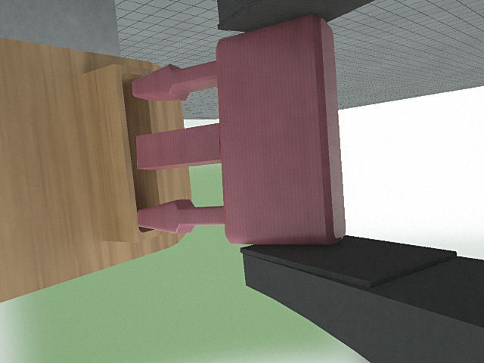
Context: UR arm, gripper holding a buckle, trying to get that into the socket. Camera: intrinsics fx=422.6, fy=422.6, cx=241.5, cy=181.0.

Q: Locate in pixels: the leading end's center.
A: [145, 153]

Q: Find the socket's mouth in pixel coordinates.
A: [142, 153]

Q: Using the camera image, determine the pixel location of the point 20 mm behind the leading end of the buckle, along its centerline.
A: [224, 143]

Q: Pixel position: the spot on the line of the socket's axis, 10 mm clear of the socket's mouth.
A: [174, 149]

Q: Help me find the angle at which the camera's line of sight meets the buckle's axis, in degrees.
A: 49

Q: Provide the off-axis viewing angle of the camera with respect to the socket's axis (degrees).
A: 41

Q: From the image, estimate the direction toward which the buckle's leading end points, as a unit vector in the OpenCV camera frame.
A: [-0.88, 0.07, 0.48]

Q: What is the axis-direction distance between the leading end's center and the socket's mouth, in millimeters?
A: 3.0

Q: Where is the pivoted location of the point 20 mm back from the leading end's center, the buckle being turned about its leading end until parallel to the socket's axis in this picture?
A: [217, 144]

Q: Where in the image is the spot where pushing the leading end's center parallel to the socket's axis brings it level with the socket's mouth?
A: [135, 154]

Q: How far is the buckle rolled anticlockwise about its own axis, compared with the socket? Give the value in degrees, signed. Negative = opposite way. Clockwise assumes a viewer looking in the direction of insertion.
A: -7

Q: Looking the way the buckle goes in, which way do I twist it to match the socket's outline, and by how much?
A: Counterclockwise, 7°

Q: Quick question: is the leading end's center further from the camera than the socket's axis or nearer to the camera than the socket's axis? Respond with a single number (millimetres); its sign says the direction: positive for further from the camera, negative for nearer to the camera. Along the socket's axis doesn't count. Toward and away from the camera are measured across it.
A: -2.0

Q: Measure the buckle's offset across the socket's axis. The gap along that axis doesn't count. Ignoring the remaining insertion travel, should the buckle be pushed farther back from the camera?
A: Yes.

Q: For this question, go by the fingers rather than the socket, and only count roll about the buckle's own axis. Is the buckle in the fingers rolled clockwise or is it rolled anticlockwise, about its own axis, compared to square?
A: clockwise

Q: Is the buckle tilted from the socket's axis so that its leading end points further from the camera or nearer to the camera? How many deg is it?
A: 7 degrees nearer

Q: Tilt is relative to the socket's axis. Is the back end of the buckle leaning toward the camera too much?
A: No
